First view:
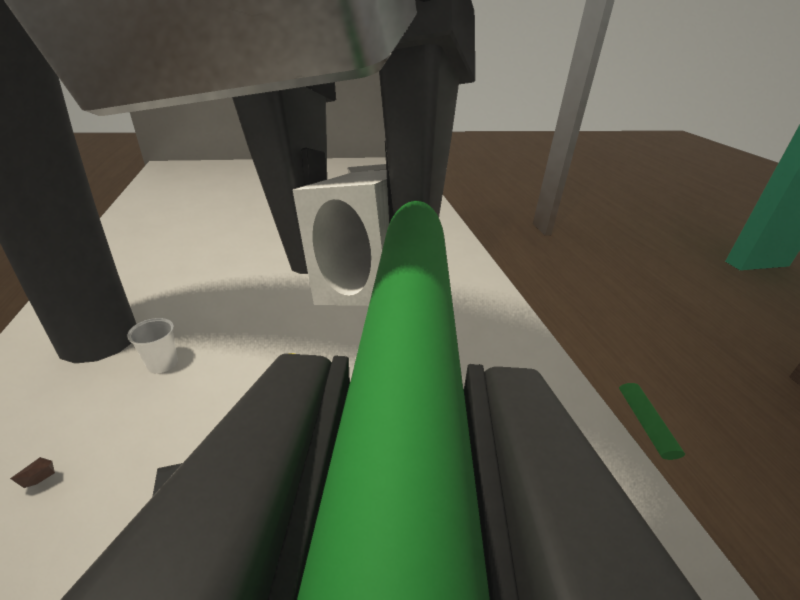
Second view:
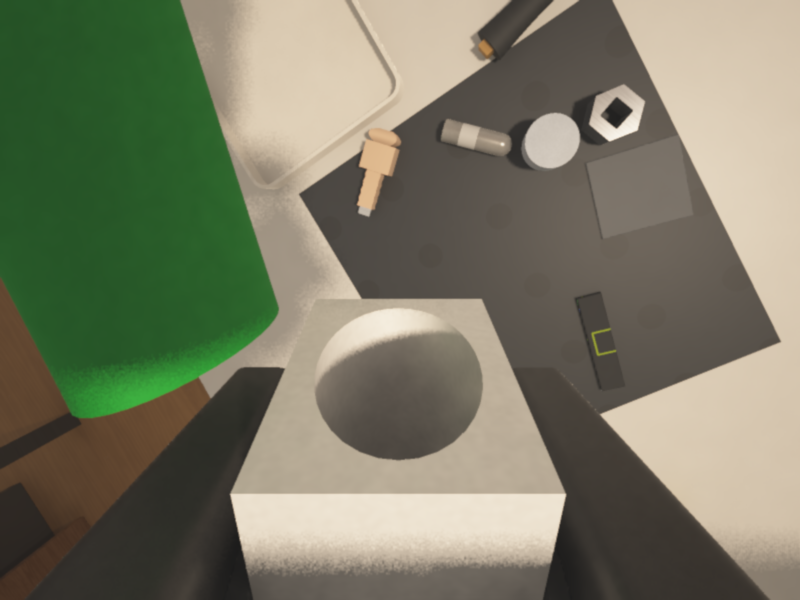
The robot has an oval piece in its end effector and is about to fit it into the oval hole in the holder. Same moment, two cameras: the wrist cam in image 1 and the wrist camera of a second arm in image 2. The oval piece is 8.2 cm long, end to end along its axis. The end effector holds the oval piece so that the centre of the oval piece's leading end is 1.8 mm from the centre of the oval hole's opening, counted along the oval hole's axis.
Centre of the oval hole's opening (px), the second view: (398, 363)
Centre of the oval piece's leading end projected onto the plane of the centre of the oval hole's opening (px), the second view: (197, 361)
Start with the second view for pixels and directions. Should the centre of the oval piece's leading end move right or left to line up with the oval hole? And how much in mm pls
17.2 mm right
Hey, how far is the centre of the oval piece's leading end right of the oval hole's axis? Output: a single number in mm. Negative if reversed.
-17.2
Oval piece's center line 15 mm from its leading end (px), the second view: (124, 169)
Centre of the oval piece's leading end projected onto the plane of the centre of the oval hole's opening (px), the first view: (416, 248)
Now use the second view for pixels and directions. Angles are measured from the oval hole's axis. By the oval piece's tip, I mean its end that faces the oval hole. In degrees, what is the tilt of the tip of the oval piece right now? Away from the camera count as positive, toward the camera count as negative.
-9°
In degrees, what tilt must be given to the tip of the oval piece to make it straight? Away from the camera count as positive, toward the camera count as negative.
+9°
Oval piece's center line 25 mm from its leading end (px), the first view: (411, 305)
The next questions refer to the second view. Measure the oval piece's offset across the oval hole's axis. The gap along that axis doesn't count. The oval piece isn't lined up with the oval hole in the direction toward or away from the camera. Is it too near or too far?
Too far
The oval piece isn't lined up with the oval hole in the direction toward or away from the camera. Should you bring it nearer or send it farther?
Nearer
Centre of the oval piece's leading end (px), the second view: (193, 344)
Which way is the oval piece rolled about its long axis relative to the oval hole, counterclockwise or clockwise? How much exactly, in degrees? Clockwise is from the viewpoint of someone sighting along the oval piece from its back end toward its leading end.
9 degrees clockwise
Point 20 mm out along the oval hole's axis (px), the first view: (300, 277)
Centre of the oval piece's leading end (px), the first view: (414, 250)
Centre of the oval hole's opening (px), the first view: (341, 249)
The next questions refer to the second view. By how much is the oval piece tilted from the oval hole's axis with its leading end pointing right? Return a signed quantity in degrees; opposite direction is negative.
10
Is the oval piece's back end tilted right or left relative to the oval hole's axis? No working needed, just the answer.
Left
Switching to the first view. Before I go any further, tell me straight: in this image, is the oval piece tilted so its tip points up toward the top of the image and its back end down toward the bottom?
Yes
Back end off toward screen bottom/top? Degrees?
Toward screen bottom, 5°
